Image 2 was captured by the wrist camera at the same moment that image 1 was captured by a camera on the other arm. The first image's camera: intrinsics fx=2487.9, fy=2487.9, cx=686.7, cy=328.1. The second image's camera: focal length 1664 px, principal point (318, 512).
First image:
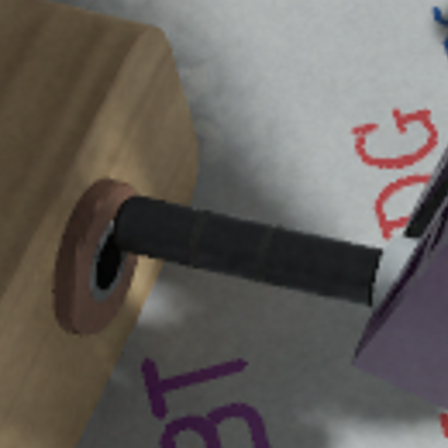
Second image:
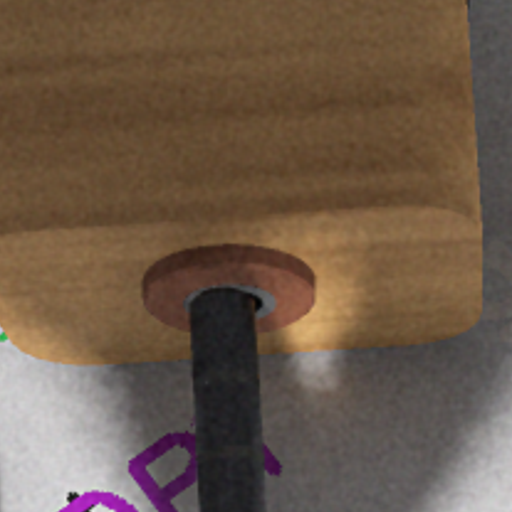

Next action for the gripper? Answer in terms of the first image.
Move the held connector 4.5 mm down in the image and 7.4 mm farther from the camera. Then push it straight in.
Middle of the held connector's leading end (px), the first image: (121, 221)
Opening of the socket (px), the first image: (109, 260)
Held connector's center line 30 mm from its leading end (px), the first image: (387, 280)
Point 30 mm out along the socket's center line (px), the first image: (364, 326)
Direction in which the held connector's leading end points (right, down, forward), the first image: [-0.97, -0.21, 0.13]
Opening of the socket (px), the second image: (229, 303)
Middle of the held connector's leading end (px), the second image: (221, 296)
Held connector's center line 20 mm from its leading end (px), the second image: (232, 492)
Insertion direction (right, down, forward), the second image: [-0.03, -0.96, 0.29]
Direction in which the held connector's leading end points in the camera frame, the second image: [-0.07, -0.95, 0.29]
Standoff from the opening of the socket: 3.1 mm
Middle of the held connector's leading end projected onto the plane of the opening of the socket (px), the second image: (220, 267)
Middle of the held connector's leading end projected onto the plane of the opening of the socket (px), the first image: (94, 214)
